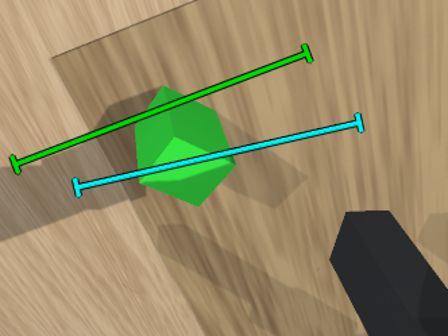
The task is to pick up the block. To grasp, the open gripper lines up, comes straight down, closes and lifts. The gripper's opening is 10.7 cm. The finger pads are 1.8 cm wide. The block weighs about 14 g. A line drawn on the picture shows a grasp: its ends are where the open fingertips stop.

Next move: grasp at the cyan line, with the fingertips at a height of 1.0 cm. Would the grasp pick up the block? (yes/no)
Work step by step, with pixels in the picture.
Open fingertips: (76, 187) and (359, 122)
Way in: clear.
The fingers overlap it by 2.2 cm from their tips.
They meet a corner or a slope.
That's too steep for friction to hold.
Answer: no
